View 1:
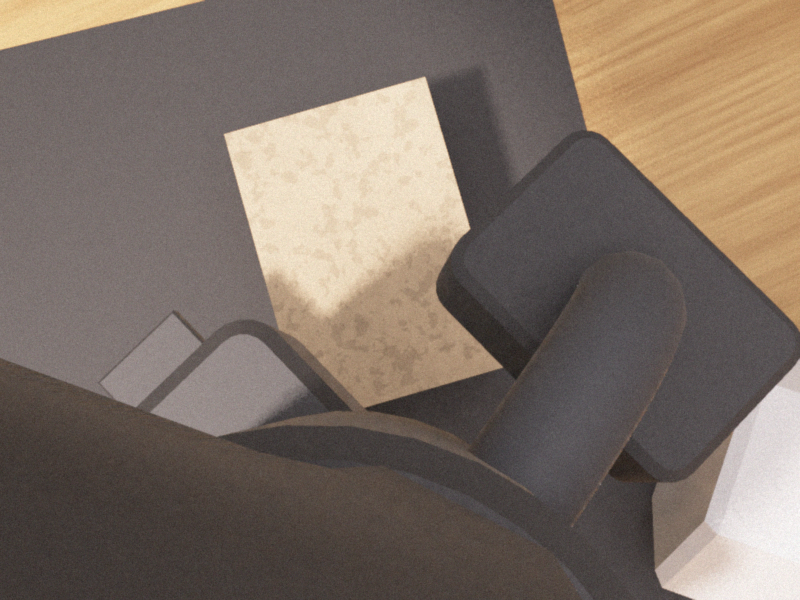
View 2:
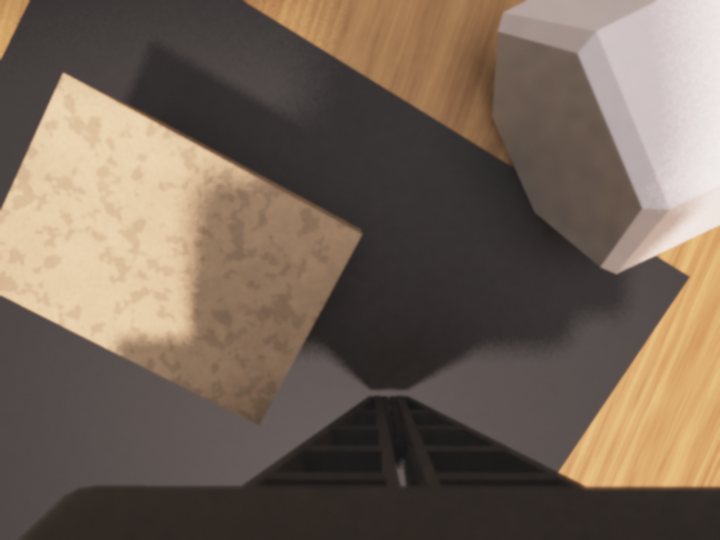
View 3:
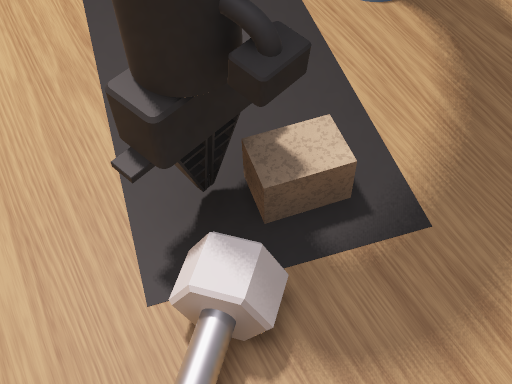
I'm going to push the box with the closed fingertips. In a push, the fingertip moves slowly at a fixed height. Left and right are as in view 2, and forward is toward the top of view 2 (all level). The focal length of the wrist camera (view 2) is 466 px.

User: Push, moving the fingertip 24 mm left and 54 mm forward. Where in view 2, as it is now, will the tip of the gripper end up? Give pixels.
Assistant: (309, 234)

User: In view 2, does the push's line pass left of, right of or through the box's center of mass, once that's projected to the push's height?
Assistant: Right of it

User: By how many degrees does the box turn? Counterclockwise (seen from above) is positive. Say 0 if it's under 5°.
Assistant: 27

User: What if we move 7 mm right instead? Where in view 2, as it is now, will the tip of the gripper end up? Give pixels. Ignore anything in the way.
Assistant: (409, 405)

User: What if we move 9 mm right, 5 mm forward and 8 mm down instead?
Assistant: (413, 380)
